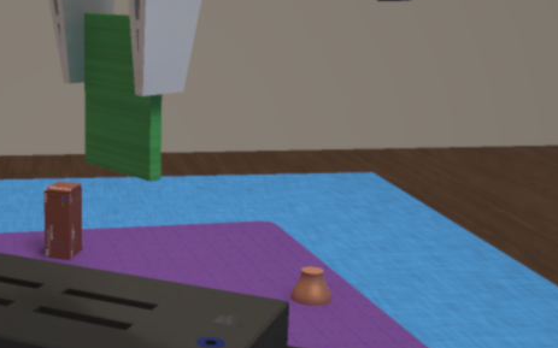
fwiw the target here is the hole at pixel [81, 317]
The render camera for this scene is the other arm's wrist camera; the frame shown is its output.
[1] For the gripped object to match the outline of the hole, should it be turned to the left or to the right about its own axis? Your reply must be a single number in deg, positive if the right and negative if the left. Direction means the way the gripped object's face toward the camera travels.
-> 26
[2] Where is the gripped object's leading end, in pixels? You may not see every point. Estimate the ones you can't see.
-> (121, 170)
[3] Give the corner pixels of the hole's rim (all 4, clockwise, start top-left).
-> (31, 310), (40, 305), (133, 323), (125, 329)
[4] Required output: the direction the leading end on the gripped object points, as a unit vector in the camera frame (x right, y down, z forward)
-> [0.01, 0.97, 0.24]
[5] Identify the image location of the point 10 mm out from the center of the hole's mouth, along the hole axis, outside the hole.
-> (81, 292)
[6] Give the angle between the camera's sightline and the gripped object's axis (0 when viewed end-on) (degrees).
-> 77°
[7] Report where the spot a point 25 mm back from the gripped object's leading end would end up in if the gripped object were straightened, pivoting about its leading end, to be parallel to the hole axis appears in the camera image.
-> (121, 102)
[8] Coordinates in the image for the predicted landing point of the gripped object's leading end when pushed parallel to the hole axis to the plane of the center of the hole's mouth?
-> (121, 318)
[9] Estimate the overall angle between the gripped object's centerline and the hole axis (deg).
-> 0°
